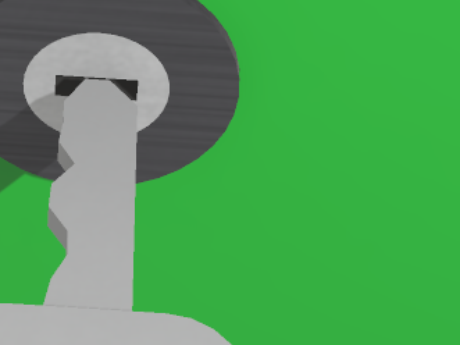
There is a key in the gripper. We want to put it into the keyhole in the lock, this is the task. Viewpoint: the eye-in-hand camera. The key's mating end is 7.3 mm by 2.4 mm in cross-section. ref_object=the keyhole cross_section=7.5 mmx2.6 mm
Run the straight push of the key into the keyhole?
Yes. It's lined up and straight, so slide it straight in.
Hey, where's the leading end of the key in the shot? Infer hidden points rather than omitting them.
(97, 89)
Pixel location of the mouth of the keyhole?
(96, 87)
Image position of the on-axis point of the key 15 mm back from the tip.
(89, 217)
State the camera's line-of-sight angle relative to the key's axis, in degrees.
44.0
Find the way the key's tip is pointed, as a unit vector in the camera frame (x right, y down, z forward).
[0.03, -0.57, 0.82]
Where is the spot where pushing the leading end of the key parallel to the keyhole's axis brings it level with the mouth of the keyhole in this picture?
(97, 87)
